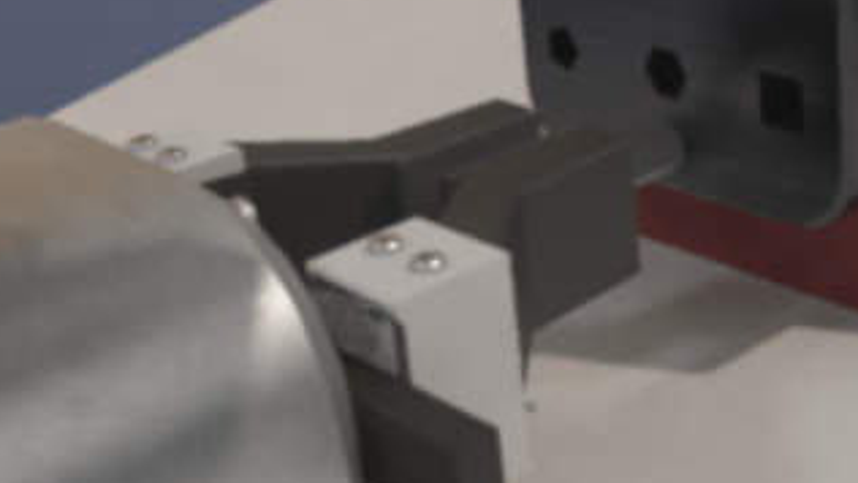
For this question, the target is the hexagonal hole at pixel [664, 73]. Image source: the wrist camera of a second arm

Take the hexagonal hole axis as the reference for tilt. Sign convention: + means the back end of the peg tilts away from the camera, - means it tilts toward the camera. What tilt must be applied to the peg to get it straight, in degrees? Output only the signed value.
+6.6

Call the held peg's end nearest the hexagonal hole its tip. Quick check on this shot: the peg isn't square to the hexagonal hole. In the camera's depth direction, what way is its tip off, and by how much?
Away from the camera, 6.6°

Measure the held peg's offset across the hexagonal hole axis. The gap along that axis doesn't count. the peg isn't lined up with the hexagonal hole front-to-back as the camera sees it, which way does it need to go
forward, toward the camera

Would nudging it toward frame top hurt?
No

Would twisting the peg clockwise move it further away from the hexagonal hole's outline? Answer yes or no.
Yes
